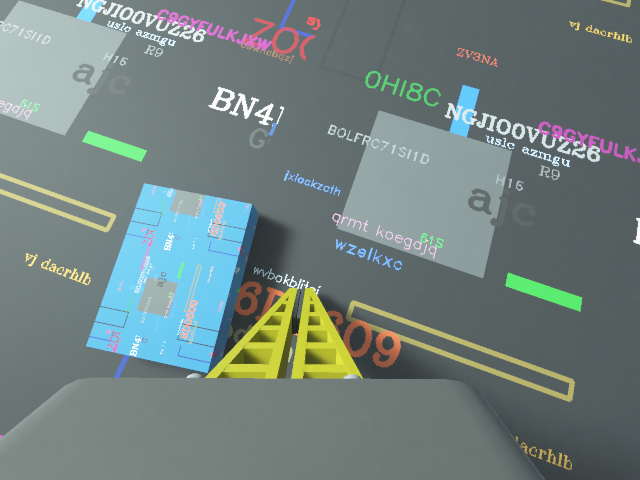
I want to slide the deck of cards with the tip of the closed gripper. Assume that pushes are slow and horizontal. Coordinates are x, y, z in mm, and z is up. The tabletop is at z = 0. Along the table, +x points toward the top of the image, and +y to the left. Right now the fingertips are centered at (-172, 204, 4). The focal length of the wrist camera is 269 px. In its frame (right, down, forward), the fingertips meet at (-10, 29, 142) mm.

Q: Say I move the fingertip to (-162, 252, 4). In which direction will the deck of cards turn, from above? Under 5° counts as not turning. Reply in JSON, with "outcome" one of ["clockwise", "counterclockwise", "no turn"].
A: {"outcome": "no turn"}
